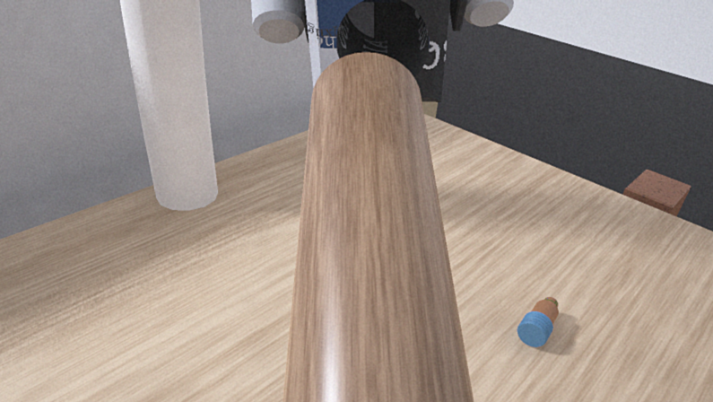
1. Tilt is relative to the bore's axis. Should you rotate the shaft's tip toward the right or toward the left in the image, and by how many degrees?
Toward the right, 3°
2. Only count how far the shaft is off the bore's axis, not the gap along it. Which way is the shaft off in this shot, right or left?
It's off to the left.
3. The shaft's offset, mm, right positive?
-2.8 mm
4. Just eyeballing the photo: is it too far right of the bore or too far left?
It's too far left.
